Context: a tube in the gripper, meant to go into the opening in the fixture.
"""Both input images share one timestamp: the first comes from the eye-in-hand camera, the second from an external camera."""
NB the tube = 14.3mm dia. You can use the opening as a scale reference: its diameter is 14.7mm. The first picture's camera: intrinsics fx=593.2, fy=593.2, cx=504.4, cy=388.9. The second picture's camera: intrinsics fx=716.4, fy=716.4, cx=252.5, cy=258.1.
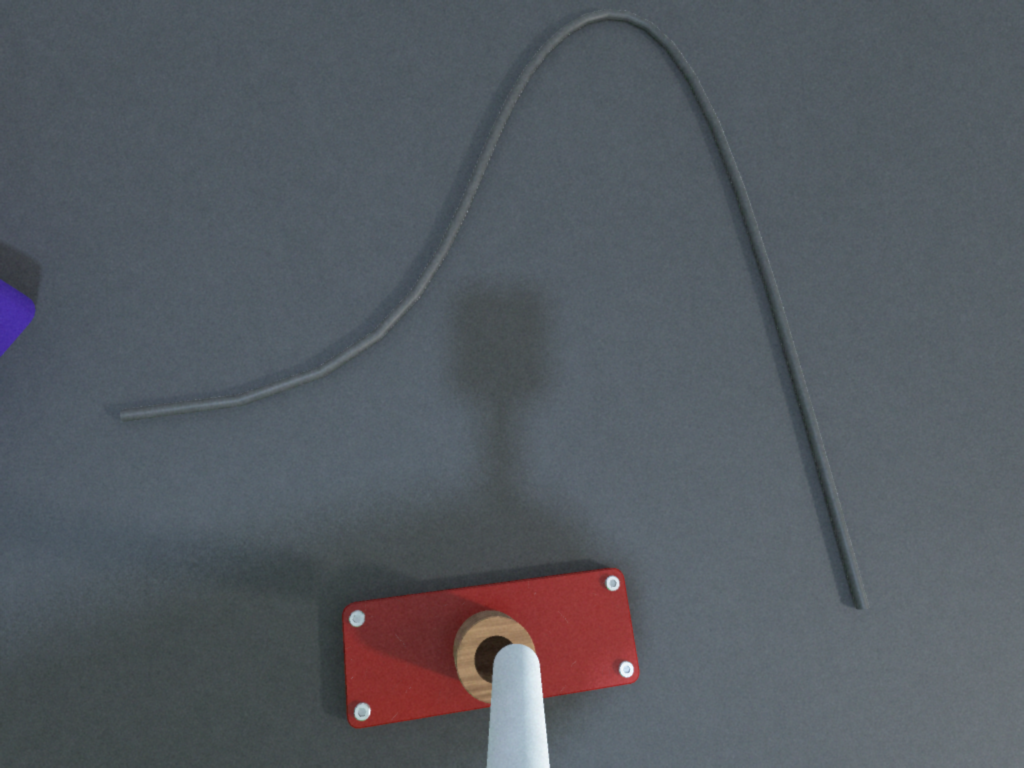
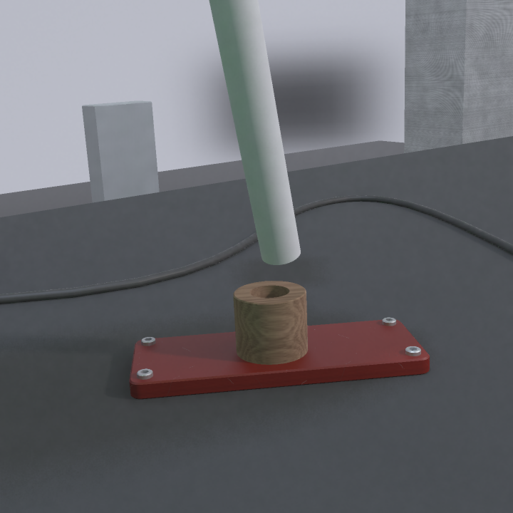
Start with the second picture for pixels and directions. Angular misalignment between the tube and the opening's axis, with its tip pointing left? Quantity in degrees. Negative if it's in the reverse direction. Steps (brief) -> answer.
Tip at [281, 254]
50 mm back along its center line: [256, 124]
If it were straight, that would be at [275, 113]
The difference has a component of 19.0 px left
At about 3.0 px/mm, that's 19.0 / 3.0 = 6.3 mm
Its tail end leans asin(6.3 / 50) = 7° that way, so its tip points right
Answer: -7
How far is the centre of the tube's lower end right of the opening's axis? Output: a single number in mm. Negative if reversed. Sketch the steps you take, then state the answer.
Tip at [281, 254], opening at [269, 291]
Gap along the axis ≈ 14.0 mm
Pushed straight in, it lands at [282, 291]
Its miss has a component of 13.0 px right
Scale that way ≈ 2.73 px/mm
Offset = 13.0 / 2.73 = 4.8 mm
Answer: 4.8
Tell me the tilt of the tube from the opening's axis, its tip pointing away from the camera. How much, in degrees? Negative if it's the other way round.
16
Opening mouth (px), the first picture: [496, 659]
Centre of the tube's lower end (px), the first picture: [516, 666]
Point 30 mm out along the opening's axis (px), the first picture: [507, 677]
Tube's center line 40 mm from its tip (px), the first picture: [517, 745]
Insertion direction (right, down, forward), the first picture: [-0.12, 0.27, 0.96]
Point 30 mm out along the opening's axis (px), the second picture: [266, 211]
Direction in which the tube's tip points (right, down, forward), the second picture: [0.18, 0.84, 0.52]
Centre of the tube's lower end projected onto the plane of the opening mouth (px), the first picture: [510, 659]
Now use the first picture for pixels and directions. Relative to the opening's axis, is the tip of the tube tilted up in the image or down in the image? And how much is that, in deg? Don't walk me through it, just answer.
Up, 16°
